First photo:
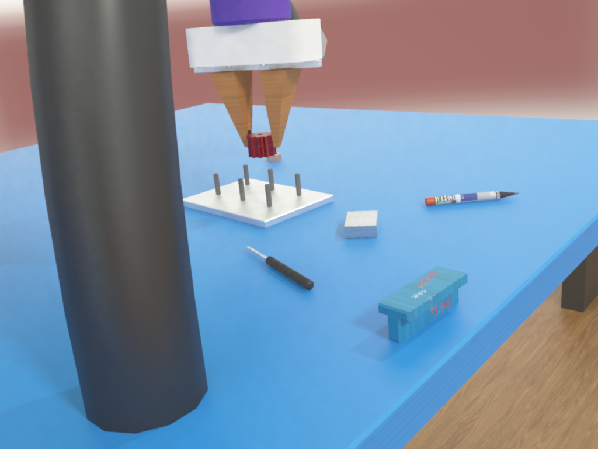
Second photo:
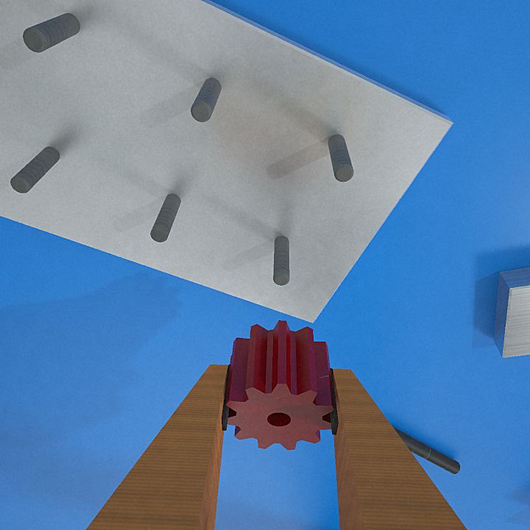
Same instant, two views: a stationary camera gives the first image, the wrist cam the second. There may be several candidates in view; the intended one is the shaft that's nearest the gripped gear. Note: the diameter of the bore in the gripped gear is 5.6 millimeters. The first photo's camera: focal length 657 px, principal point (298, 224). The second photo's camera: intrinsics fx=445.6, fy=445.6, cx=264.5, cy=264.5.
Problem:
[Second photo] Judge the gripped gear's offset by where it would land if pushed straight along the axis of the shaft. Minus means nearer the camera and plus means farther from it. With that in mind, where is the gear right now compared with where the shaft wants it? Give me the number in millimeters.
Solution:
+2.4 mm

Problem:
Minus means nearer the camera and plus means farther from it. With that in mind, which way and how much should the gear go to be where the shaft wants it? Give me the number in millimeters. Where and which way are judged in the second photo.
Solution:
-2.4 mm
